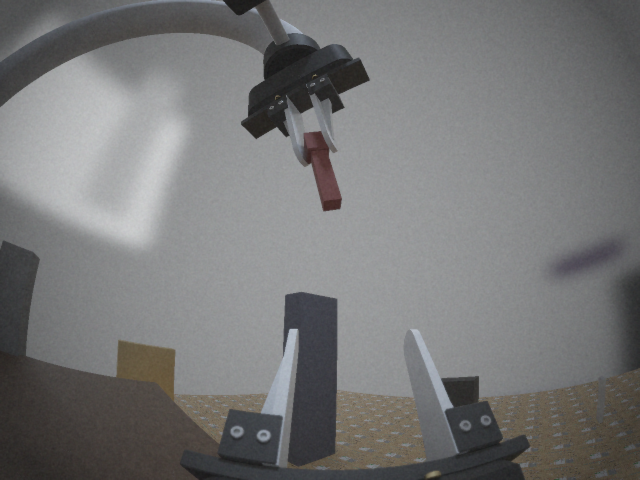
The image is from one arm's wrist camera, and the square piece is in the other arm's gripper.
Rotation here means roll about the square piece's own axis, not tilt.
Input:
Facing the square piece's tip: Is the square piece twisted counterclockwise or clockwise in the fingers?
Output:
Clockwise
